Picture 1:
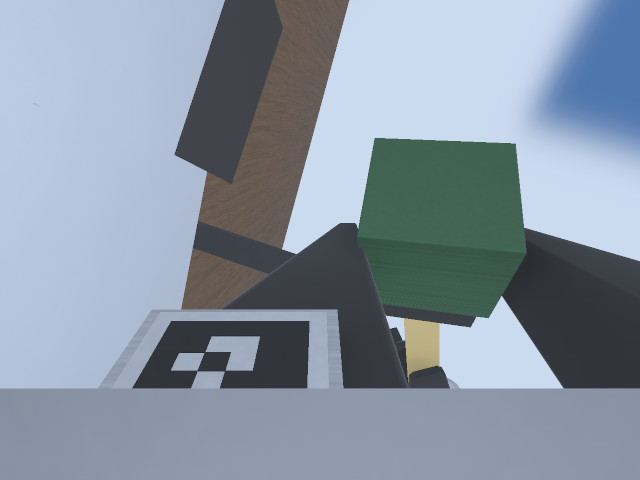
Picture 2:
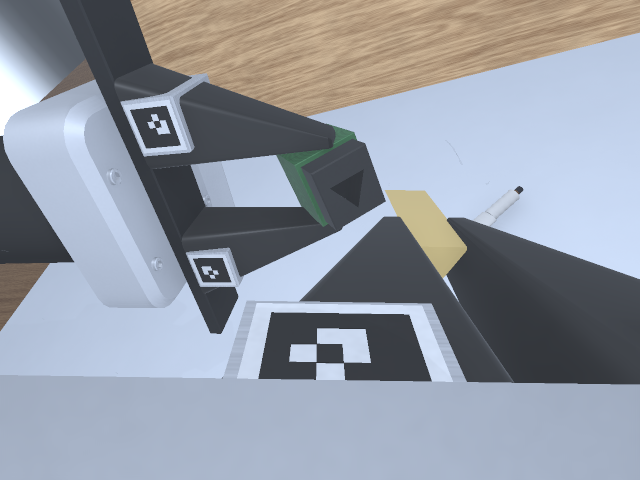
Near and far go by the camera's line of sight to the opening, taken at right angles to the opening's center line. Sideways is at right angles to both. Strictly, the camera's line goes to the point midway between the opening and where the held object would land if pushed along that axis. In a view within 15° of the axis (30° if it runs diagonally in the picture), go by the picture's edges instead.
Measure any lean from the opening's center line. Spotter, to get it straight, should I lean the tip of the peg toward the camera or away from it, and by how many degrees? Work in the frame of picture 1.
Toward the camera, 19°
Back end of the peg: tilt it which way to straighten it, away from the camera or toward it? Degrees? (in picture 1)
Away from the camera, 19°
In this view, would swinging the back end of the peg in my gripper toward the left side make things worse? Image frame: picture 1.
No
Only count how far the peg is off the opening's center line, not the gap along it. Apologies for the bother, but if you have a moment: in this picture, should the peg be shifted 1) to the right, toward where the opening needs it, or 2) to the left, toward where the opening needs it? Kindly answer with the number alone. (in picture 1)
2
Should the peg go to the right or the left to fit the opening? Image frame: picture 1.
It should go to the left.
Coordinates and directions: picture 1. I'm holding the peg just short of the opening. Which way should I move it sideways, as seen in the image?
Left.
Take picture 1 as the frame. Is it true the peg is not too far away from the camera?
No
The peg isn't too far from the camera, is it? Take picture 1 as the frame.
Yes, it is.
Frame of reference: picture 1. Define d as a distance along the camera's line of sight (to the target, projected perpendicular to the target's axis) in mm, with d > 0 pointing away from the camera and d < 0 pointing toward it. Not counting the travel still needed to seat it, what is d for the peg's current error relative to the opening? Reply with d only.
3.7
